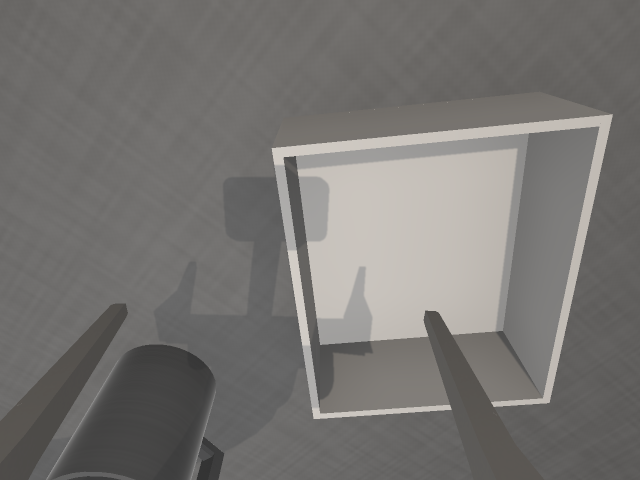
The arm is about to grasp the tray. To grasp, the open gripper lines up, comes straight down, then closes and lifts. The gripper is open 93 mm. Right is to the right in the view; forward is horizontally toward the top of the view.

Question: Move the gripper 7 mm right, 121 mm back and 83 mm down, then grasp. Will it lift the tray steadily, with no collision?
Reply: No.

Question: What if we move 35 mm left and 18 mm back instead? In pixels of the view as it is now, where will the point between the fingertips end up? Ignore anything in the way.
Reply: (174, 354)

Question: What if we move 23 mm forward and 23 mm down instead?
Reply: (279, 214)

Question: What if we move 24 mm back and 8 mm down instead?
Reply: (281, 351)

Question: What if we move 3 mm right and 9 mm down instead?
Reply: (287, 294)

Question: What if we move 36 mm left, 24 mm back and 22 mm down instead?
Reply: (190, 326)

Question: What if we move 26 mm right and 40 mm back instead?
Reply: (355, 401)

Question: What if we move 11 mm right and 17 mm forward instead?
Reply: (311, 264)

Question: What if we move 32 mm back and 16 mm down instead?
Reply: (284, 352)
